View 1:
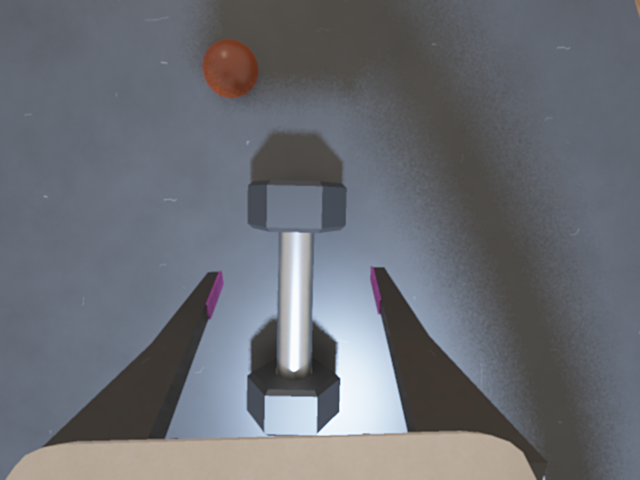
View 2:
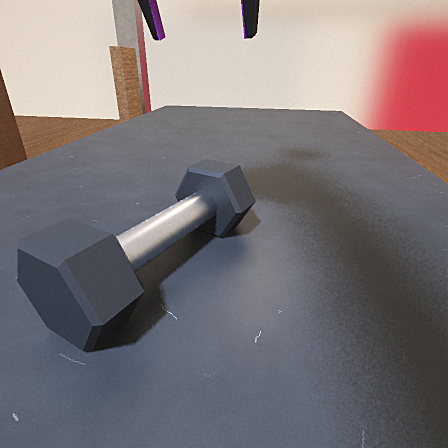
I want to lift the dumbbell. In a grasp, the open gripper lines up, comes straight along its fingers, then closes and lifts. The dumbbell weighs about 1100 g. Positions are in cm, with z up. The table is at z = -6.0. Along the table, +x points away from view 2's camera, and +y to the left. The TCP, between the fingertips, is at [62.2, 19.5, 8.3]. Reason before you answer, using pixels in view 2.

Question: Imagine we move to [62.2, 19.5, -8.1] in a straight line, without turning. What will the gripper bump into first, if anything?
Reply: Path of the gripper's tip: [202, 38] to [206, 262]
Height above the table: 14.3 cm to -2.1 cm
After 14.3 cm, a finger hits the table at [236, 253].
Answer: The table
